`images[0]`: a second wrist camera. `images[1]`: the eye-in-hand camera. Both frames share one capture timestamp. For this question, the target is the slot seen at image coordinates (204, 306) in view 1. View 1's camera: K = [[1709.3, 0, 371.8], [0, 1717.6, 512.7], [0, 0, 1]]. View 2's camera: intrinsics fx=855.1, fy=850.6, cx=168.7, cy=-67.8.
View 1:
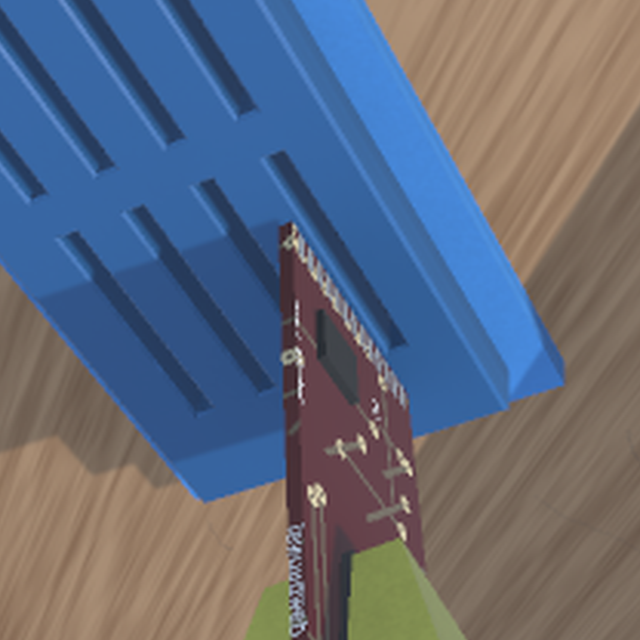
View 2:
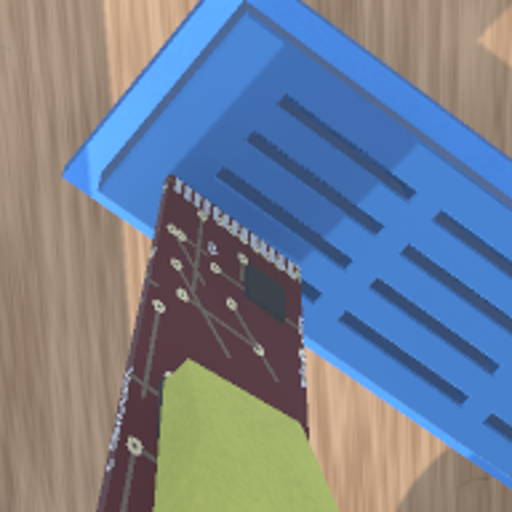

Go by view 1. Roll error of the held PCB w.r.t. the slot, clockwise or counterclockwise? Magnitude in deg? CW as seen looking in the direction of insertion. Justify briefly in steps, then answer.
Across its tip, its midline runs from [339, 316] to [352, 310]
Matched to the slot, that would run from [339, 316] to [352, 310]
So it's rolled about 0°
Answer: 0 degrees
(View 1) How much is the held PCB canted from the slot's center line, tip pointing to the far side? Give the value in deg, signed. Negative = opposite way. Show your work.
If it were straight, the held PCB would be seen about 42° from end-on
It's seen about 41° from end-on
Its back end leans 42 - 41 = 1° to the near side, so its tip points to the far side
Answer: 1
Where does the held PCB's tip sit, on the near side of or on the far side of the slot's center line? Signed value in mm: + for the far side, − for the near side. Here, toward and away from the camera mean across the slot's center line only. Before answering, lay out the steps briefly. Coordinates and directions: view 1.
View 1: tip at [346, 313], slot at [204, 306]
View 2: tip at [232, 223], slot at [316, 185]
Let g be the gap along the axis, d the offset away from view 1's camera, and s the offset to the right in view 1
s ≈ 15.4 mm
In view 1 it looks -2.0 mm out along the axis: 0.67 g + 0.74 d - 0.04 s = -2.0
In view 2 it looks 2.7 mm out along the axis: 0.5 g - 0.87 d + 0.02 s = 2.7
Solving: g = 0.6 mm, d = -2.4 mm
Answer: -2.4
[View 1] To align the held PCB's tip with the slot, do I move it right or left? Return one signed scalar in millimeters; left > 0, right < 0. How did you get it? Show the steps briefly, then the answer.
Tip at [346, 313], slot at [204, 306]
Gap along the axis ≈ 0.6 mm
Pushed straight in, it lands at [346, 309]
Its miss has a component of 141.8 px right
Scale that way ≈ 9.2 px/mm
Offset = 141.8 / 9.2 = 15.4 mm
Answer: 15.4
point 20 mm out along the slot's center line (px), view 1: [181, 438]
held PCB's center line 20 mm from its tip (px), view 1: [355, 444]
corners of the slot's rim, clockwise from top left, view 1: [125, 214], [143, 207], [275, 389], [259, 395]
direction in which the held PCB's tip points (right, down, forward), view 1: [-0.06, -0.73, 0.68]
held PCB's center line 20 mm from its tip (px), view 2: [227, 304]
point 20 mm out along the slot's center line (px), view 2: [336, 254]
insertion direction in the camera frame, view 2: [0.02, -0.22, 0.98]
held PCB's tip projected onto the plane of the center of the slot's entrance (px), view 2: [232, 221]
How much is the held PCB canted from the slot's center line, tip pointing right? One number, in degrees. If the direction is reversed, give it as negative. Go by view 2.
6
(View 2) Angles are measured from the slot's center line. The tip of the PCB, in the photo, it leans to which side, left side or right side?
right
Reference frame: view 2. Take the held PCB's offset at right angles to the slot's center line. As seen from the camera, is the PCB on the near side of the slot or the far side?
far
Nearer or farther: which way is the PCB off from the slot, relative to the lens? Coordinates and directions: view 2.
Farther
